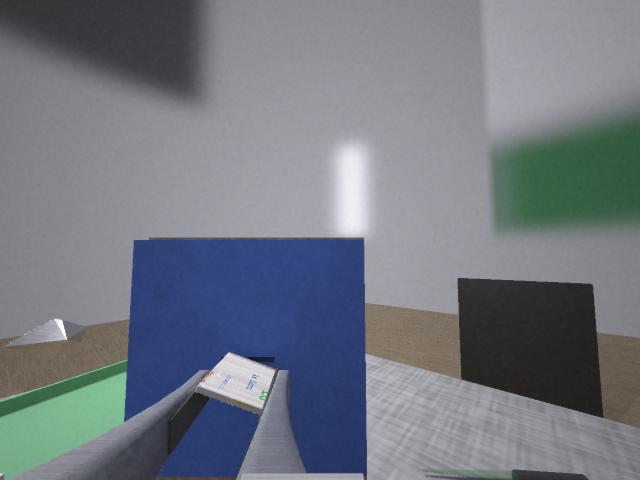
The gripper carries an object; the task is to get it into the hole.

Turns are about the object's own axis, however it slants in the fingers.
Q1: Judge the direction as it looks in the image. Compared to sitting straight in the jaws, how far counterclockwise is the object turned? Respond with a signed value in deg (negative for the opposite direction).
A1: -20
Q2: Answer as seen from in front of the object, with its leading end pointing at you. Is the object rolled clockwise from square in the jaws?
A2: No
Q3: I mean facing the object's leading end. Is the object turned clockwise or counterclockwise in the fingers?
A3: Counterclockwise
